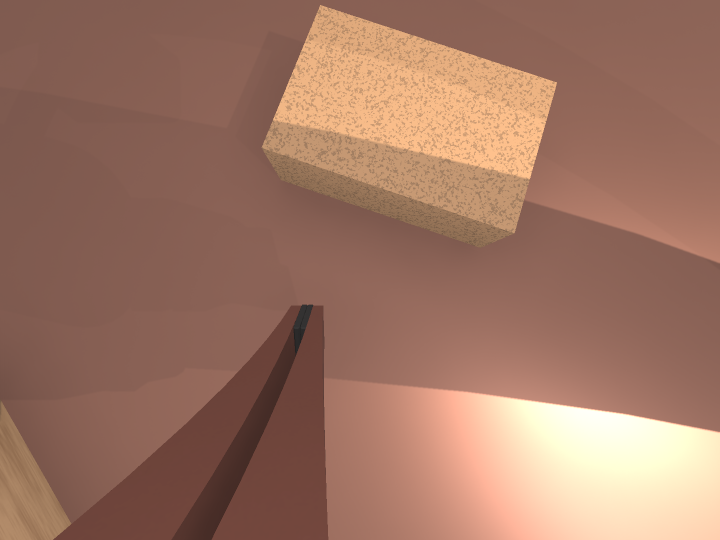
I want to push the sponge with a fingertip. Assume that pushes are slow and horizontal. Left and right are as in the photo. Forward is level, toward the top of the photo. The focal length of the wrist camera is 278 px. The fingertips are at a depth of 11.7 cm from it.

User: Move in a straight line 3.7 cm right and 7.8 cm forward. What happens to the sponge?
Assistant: It slides along with almost no turn.

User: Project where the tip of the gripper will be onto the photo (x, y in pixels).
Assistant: [394, 149]

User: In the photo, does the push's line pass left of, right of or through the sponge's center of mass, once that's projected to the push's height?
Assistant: Through it

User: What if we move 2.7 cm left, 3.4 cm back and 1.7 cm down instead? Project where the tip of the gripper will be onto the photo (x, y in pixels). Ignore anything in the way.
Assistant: [254, 393]

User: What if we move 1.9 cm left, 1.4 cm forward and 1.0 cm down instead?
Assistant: [271, 291]

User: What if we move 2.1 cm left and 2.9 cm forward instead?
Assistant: [260, 255]
